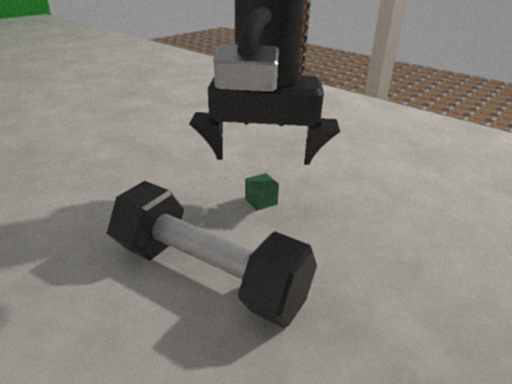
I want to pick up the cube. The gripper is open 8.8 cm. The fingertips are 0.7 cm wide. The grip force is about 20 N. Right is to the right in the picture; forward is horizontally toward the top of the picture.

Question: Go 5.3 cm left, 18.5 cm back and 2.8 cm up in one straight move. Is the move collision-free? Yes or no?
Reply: Yes
